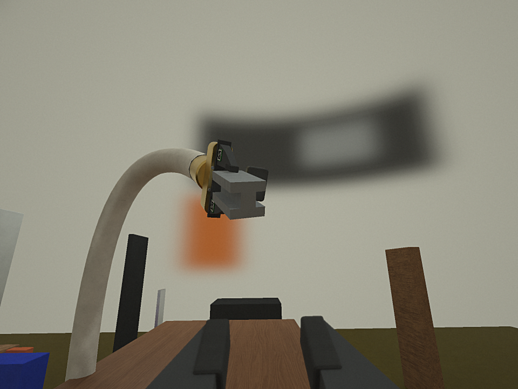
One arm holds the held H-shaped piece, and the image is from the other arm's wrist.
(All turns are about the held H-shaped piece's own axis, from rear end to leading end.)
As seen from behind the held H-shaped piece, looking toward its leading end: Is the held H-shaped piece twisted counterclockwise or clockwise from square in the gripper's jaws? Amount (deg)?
9° clockwise
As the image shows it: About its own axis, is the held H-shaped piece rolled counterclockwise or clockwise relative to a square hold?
Counterclockwise
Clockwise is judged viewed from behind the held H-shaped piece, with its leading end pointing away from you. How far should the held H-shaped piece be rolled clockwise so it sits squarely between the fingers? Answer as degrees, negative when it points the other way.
-9
